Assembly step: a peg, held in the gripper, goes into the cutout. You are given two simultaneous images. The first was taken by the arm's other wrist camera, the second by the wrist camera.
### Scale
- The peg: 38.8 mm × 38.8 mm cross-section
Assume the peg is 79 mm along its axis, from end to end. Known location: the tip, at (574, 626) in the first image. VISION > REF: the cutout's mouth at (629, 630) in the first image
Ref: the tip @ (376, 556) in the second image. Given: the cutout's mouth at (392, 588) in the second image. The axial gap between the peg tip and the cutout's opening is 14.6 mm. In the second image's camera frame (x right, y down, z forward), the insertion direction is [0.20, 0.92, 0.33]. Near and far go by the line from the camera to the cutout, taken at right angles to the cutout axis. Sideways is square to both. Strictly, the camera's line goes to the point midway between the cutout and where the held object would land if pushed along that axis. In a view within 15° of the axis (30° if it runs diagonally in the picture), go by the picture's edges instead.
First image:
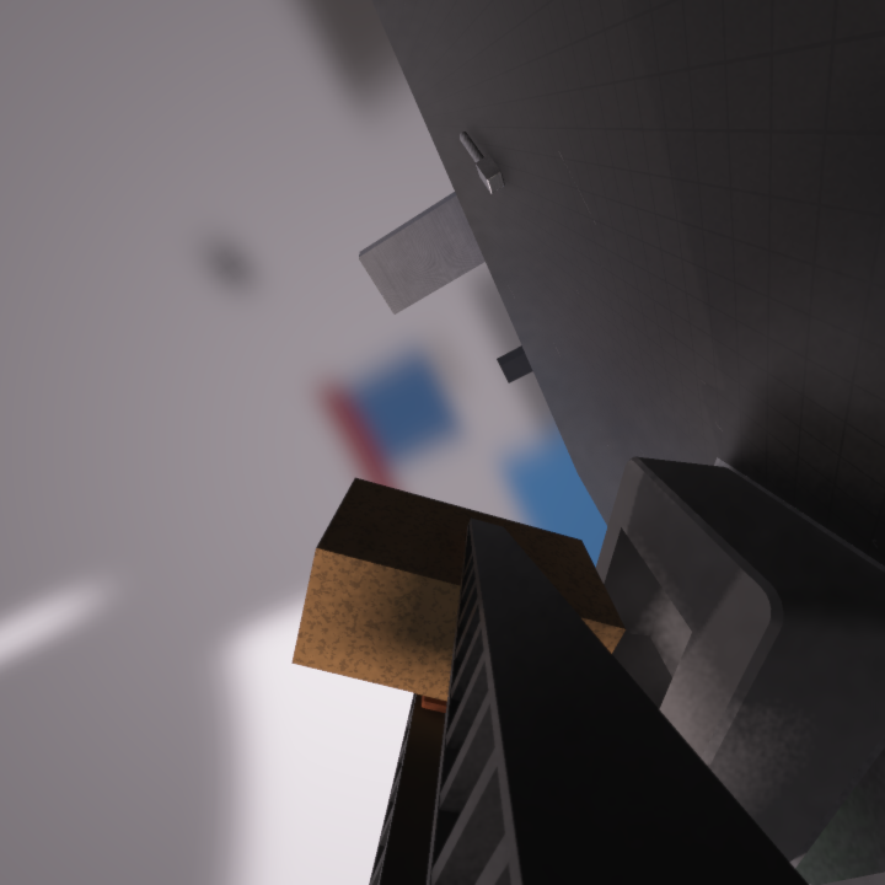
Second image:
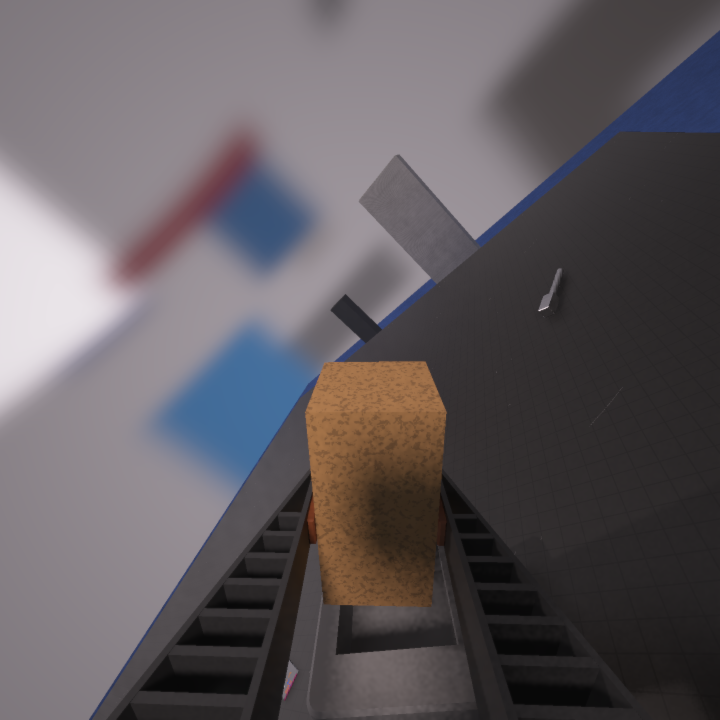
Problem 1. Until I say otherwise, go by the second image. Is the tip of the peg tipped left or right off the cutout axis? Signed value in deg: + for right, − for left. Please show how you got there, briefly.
Tip at (376, 556)
50 mm back along its center line: (375, 456)
If it were straight, that would be at (351, 457)
The difference has a component of 23.7 px right
At about 2.76 px/mm, that's 23.7 / 2.76 = 8.6 mm
Its back end leans asin(8.6 / 50) = 10° that way, so its tip points left
So: -10
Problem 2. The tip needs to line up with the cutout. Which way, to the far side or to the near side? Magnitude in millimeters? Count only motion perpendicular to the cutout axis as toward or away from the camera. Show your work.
The second image: tip at (376, 556), cutout at (392, 588)
The first image: tip at (574, 626), cutout at (629, 630)
Let g be the gap along the axis, d the offset away from the second image's camera, and s the offset to the right in the second image
s ≈ -3.3 mm
In the second image it looks 11.8 mm out along the axis: 0.59 g + 0.81 d + 0.01 s = 11.8
In the first image it looks 15.5 mm out along the axis: 0.91 g + 0.36 d - 0.22 s = 15.5
Solving: g = 14.7 mm, d = 3.9 mm
So: near side, 3.9 mm
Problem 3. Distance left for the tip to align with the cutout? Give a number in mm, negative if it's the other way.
-3.3
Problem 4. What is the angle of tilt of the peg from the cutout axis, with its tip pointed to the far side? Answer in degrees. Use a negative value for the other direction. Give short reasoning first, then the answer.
Tip at (376, 556)
50 mm back along its center line: (375, 456)
If it were straight, that would be at (351, 457)
The difference has a component of 3.6 px to the near side
At about 1.66 px/mm, that's 3.6 / 1.66 = 2.2 mm
Its back end leans asin(2.2 / 50) = 3° that way, so its tip points to the far side
So: 3
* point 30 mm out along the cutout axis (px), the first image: (529, 618)
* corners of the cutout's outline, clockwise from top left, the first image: (621, 526), (692, 631), (638, 758), (590, 629)
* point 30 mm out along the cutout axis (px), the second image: (379, 534)
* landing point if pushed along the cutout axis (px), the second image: (382, 581)
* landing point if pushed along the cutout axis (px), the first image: (621, 631)
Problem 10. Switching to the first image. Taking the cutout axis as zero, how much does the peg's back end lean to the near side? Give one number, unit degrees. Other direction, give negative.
7
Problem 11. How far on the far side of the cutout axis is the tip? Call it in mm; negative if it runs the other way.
5.2
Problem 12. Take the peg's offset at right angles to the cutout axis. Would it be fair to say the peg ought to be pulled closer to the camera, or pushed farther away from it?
pulled
